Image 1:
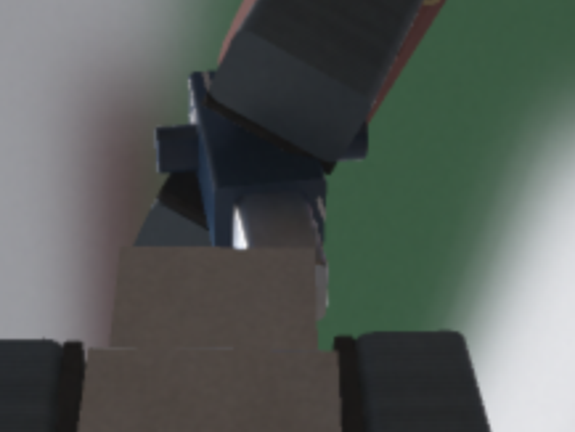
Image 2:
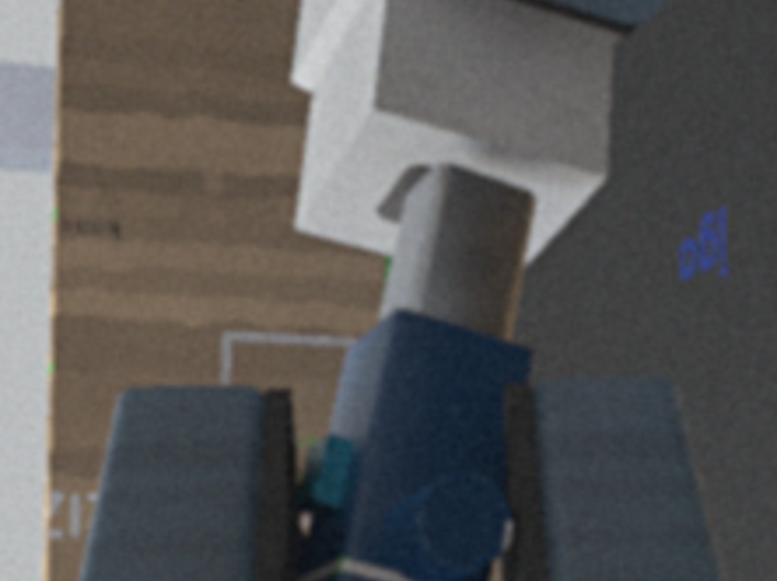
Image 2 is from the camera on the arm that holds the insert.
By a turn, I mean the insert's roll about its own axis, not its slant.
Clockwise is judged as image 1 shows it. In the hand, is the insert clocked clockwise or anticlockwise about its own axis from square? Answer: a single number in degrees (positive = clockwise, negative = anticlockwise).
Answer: -19.6
